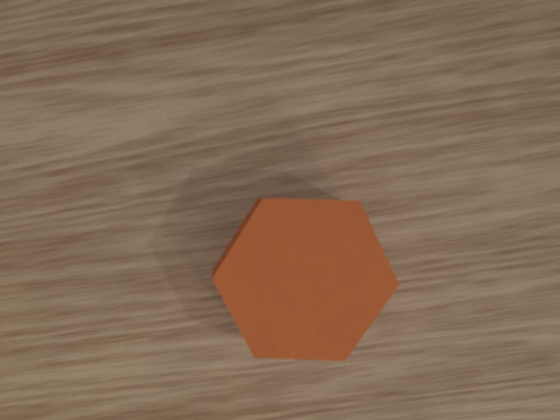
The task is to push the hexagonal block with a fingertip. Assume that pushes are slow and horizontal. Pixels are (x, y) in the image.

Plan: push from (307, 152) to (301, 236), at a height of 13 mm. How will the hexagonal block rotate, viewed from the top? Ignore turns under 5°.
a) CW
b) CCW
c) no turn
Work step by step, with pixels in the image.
In the image, it goes mostly down.
The center of mass is at (299, 277).
The push's line passes through the center of mass.
Pushing down, through the center of mass, slides it with almost no turn.
Answer: c
